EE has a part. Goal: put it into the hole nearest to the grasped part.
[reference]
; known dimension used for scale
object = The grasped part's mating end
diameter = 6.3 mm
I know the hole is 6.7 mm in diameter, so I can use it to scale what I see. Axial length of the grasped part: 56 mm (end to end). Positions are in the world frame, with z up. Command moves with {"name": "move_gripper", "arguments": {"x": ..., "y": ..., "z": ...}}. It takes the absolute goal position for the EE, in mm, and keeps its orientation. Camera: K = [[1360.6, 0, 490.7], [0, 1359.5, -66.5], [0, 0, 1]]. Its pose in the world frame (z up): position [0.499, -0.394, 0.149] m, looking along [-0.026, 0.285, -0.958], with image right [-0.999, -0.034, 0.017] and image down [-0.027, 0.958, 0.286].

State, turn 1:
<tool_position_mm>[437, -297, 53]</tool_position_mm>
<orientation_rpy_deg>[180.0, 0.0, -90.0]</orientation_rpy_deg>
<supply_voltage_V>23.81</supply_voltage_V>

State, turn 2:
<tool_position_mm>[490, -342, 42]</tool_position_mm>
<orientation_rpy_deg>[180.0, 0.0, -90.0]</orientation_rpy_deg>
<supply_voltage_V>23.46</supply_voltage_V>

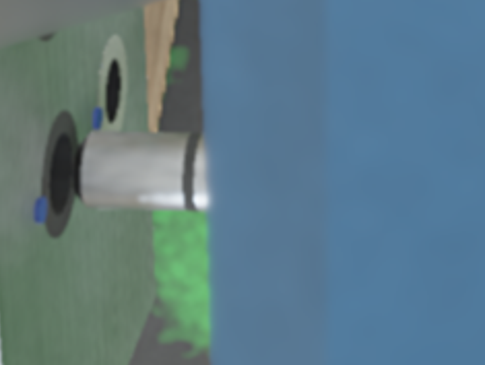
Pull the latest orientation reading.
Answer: [180.0, 0.0, -90.0]
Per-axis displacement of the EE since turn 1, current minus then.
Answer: [53, -45, -11]
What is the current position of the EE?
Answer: [490, -342, 42]
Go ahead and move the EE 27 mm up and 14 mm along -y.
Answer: {"name": "move_gripper", "arguments": {"x": 490, "y": -356, "z": 69}}
